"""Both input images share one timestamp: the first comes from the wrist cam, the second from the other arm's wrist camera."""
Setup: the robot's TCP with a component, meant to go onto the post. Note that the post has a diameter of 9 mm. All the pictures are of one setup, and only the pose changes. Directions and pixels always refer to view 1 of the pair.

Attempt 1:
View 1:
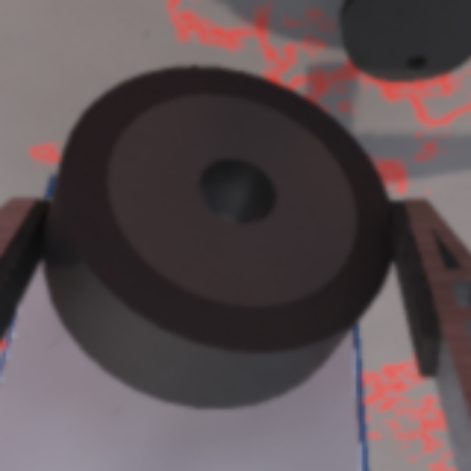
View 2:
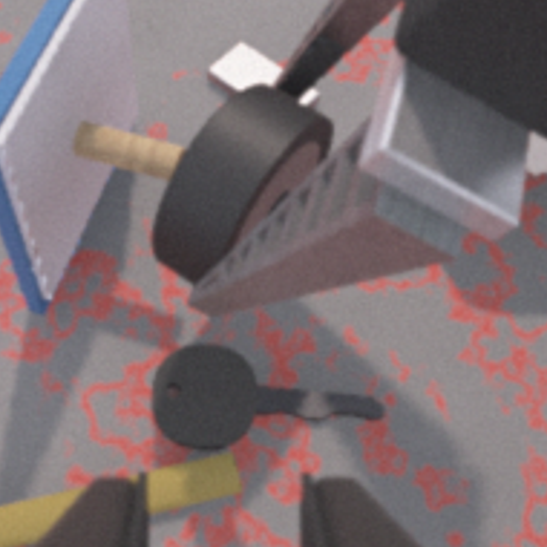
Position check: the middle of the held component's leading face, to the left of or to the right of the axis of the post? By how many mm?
right, 2 mm
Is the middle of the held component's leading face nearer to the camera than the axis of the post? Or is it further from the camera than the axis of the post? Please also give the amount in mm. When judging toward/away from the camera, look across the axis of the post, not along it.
nearer, 6 mm
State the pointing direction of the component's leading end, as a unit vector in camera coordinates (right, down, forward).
[-0.36, 0.67, 0.65]
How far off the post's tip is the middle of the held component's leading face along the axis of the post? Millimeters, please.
10 mm

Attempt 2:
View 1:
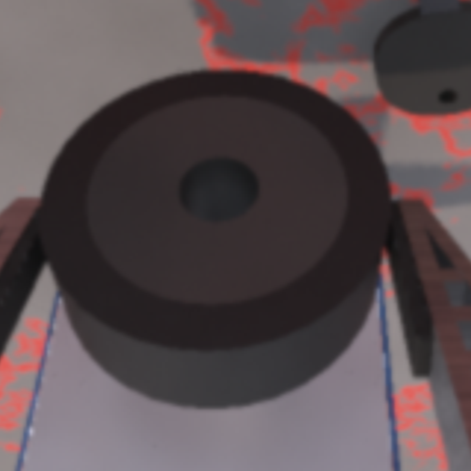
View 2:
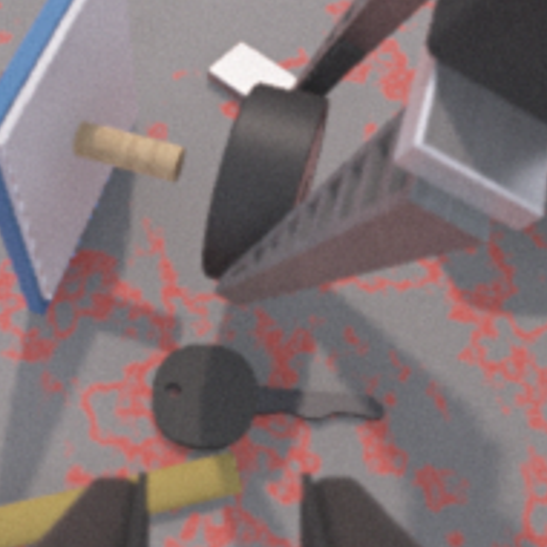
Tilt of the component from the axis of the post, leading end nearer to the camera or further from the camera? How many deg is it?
0°
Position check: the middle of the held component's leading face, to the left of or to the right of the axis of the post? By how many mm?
0 mm
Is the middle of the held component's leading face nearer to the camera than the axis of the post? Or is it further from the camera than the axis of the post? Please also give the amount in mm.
0 mm
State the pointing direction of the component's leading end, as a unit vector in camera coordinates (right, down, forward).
[-0.05, 0.70, 0.71]
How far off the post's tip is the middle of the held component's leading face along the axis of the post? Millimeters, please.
14 mm

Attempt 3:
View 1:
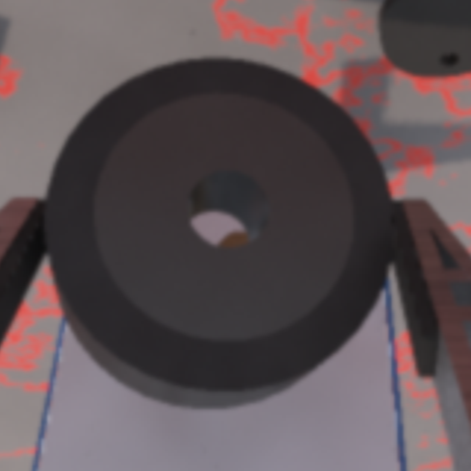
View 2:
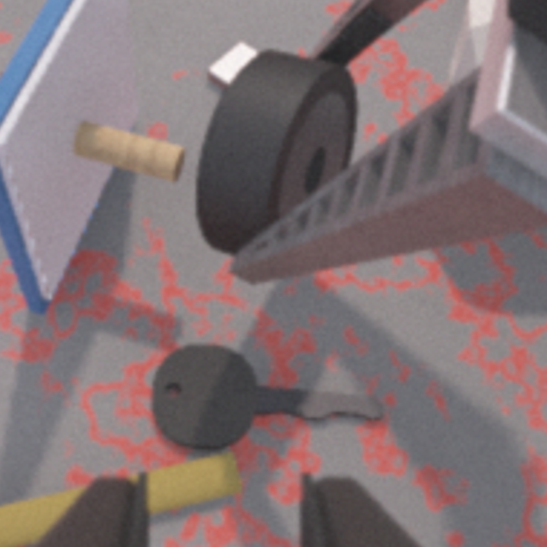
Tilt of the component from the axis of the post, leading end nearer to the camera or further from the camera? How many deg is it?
further, 13°
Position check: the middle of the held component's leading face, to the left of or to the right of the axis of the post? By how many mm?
left, 4 mm
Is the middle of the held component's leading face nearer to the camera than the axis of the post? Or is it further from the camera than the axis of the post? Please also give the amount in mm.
nearer, 8 mm
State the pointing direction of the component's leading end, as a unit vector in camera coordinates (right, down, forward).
[-0.23, 0.47, 0.85]
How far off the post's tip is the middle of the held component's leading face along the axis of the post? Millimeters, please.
16 mm
